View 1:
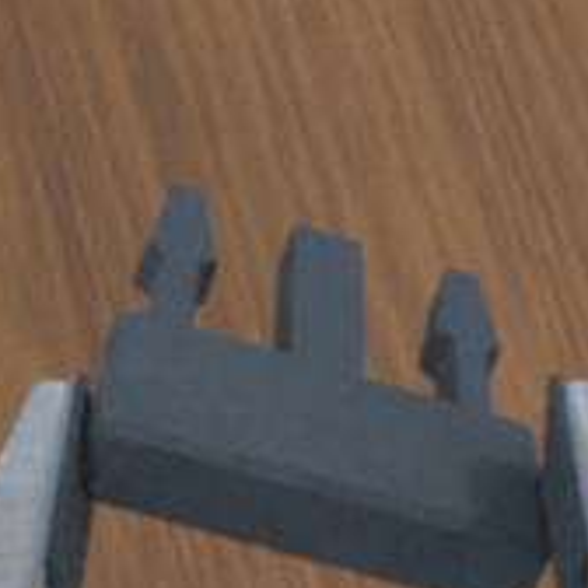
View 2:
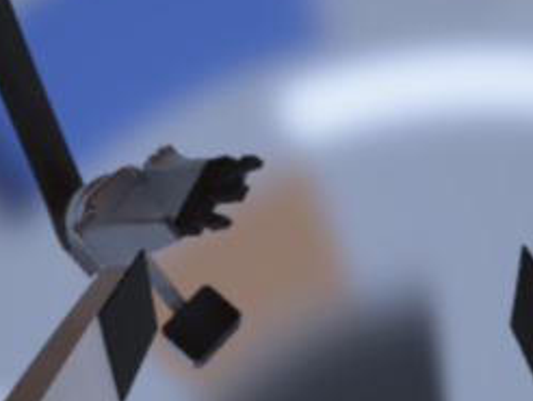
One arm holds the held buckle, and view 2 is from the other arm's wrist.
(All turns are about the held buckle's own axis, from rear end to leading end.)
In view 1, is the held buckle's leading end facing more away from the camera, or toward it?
Away
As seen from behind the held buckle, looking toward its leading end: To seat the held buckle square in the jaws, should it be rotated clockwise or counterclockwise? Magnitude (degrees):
Counterclockwise, 19.1°
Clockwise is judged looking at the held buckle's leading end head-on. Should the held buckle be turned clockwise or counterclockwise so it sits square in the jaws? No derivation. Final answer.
Clockwise
